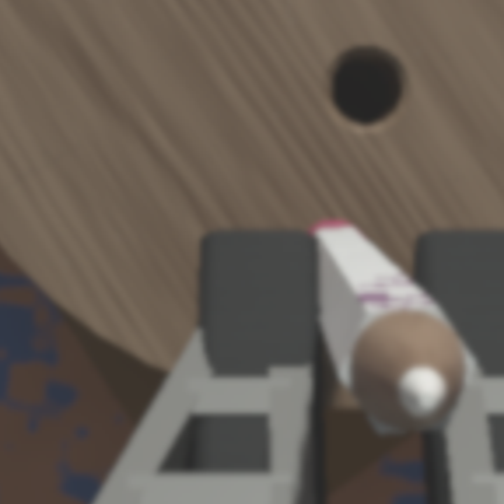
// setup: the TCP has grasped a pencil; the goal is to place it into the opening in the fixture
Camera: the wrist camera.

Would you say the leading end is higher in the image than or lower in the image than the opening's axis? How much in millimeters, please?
Lower, 17.2 mm
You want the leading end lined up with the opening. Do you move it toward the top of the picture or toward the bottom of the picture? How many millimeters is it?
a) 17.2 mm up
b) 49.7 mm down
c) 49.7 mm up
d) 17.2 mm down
a
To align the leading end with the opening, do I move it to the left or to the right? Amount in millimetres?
Right, 4.1 mm
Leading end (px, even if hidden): (332, 253)
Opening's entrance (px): (366, 89)
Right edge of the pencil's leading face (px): (357, 253)
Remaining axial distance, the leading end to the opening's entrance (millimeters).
Unclear when looking along the axis: about 0 to 16 mm. A look from the side would help.
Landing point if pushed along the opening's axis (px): (330, 250)
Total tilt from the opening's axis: 0°
